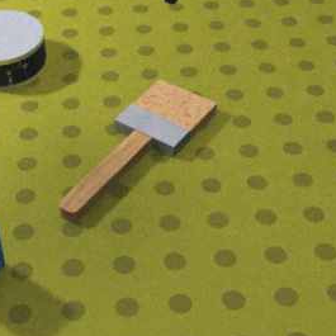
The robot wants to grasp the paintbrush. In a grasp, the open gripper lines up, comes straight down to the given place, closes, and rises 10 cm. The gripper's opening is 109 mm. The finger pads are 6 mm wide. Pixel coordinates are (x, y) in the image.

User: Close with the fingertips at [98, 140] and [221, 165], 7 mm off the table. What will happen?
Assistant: It's held firmly, and lifts cleanly.
